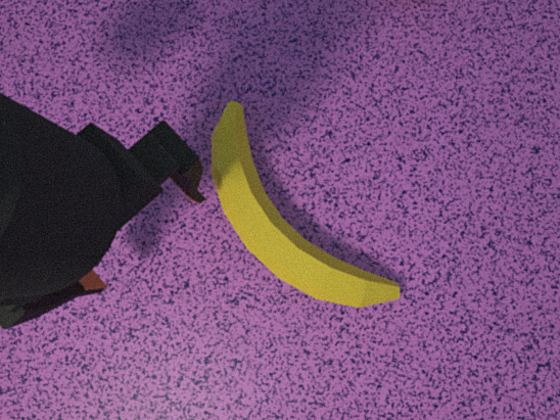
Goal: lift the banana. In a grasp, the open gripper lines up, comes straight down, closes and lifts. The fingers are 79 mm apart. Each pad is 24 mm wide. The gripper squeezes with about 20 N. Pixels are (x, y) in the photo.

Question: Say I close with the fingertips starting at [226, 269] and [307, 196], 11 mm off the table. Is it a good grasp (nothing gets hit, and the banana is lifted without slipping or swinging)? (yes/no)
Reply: yes
